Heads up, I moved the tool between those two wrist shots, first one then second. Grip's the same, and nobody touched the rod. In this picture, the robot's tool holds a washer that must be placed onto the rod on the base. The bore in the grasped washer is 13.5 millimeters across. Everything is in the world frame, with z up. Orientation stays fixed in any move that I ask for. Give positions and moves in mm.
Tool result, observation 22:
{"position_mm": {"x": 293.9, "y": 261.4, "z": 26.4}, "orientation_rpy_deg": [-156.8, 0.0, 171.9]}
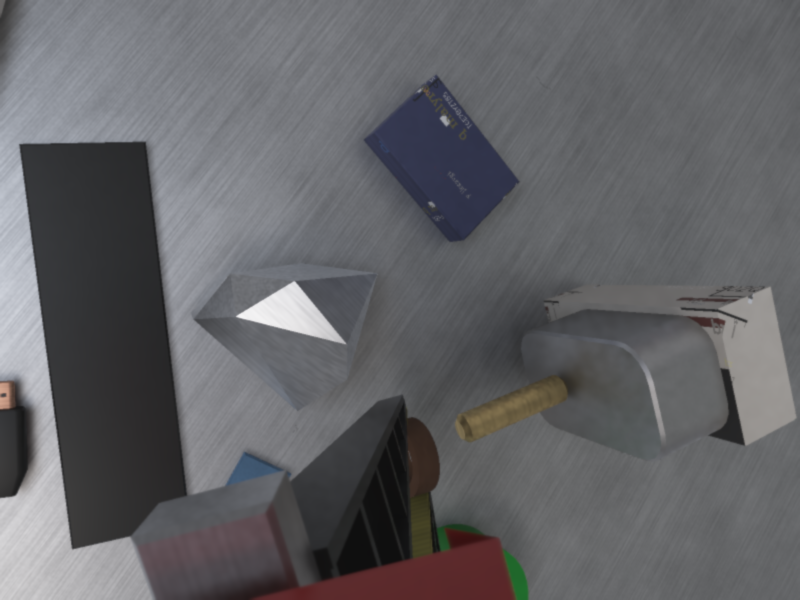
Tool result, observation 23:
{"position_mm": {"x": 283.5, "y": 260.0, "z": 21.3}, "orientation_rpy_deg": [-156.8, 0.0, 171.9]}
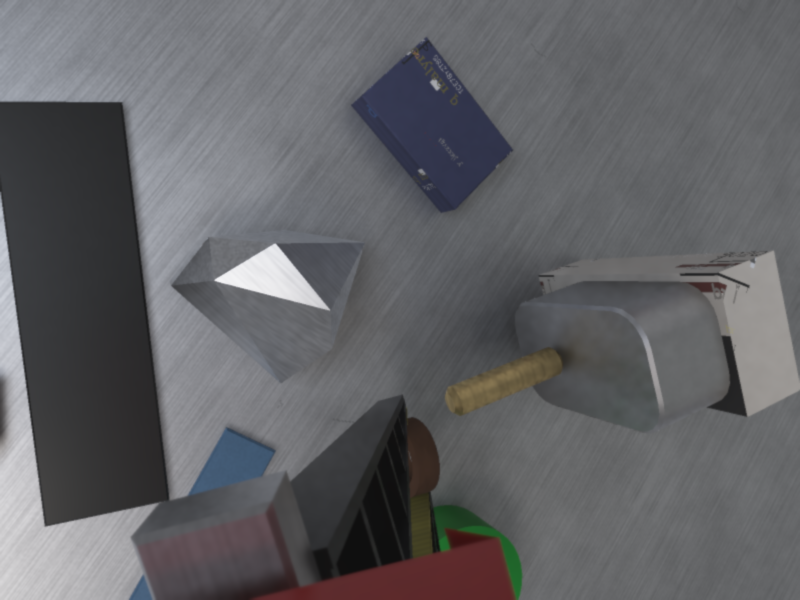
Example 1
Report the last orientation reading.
[-156.8, 0.0, 171.9]

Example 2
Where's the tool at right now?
{"x": 283.5, "y": 260.0, "z": 21.3}

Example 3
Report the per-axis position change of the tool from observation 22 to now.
{"x": -10.4, "y": -1.4, "z": -5.1}
